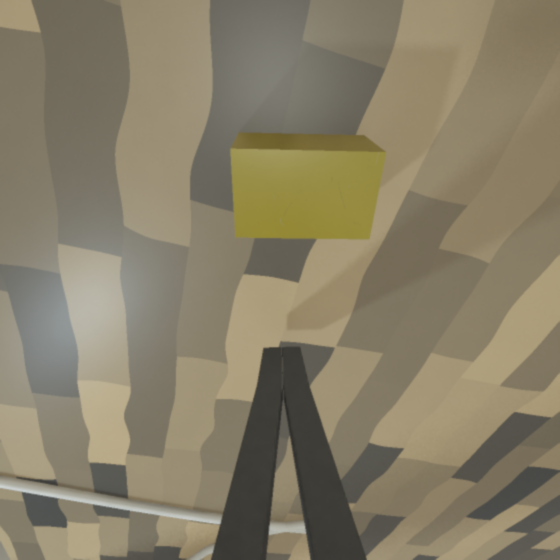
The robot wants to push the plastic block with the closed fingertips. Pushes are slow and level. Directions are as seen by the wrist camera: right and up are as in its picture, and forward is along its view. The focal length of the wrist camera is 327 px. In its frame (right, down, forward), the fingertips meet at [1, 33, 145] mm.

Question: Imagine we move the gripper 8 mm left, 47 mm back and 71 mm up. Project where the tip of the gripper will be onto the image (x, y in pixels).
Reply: [255, 154]

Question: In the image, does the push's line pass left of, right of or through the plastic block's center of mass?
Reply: Left of it

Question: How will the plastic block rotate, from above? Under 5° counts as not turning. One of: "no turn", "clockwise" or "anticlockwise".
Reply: clockwise
